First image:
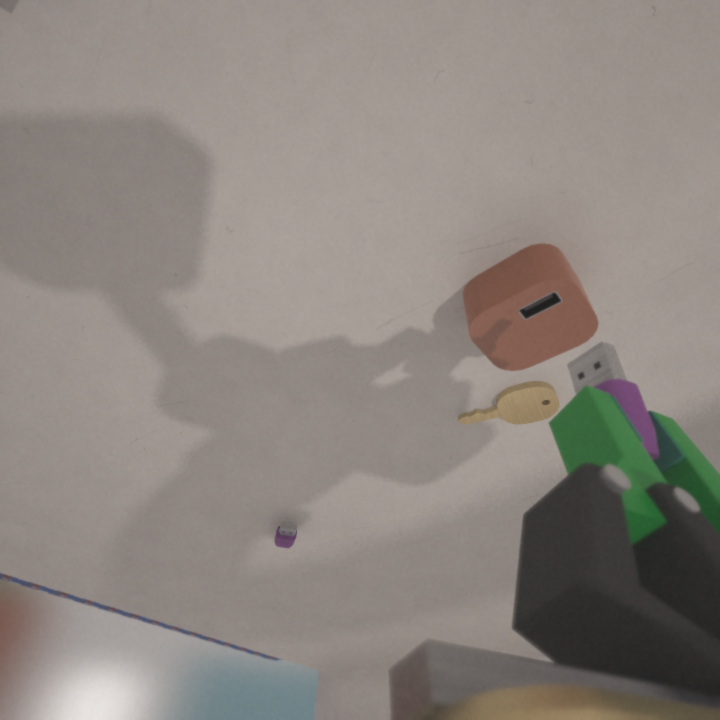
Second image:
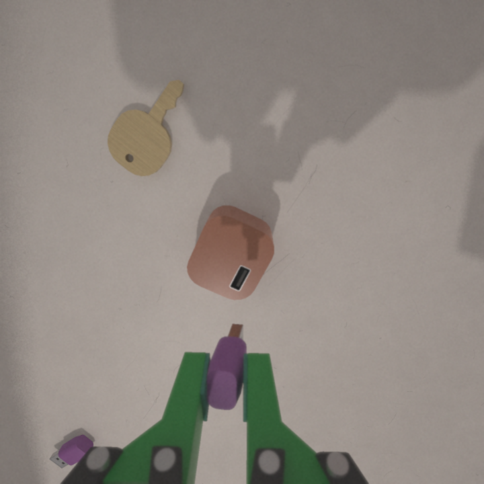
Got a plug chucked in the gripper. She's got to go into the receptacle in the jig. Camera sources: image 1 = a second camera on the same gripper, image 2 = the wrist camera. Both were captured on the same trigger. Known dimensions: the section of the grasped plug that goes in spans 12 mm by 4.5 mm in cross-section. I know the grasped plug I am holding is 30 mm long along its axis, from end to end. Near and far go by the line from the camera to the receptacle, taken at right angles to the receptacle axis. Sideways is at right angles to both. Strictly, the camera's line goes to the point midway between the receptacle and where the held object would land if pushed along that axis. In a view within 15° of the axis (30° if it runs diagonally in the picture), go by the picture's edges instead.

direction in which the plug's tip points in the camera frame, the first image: [0.01, -0.83, 0.56]
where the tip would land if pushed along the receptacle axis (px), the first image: [559, 283]
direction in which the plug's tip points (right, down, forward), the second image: [0.14, -0.21, 0.97]
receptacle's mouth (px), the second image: [239, 278]
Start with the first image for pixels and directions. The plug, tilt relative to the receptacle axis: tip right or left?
right
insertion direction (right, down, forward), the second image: [0.04, -0.35, 0.94]
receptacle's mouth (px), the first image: [539, 305]
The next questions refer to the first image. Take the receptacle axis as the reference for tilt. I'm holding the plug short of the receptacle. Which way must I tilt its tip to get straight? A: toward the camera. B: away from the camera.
B
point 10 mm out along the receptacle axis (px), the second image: [239, 288]
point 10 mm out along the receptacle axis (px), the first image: [546, 326]
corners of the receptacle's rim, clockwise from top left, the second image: [240, 265], [250, 269], [239, 290], [229, 286]
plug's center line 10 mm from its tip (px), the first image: [600, 387]
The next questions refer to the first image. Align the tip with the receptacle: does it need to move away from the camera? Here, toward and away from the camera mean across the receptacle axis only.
yes
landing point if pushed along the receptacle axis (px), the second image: [240, 296]
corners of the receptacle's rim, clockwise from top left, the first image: [518, 310], [555, 291], [561, 301], [525, 319]
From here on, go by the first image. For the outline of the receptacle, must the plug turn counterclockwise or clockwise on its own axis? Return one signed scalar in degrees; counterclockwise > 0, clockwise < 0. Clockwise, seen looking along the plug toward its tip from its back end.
-26
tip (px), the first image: [589, 354]
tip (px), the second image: [237, 337]
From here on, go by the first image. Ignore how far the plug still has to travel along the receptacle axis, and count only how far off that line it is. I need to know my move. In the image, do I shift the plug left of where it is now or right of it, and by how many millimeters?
Left of it, 7.8 mm
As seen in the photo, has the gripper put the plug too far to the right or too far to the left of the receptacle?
It has put it too far to the right.
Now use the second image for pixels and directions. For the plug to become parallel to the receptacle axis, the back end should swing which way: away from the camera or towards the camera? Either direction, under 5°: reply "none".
away
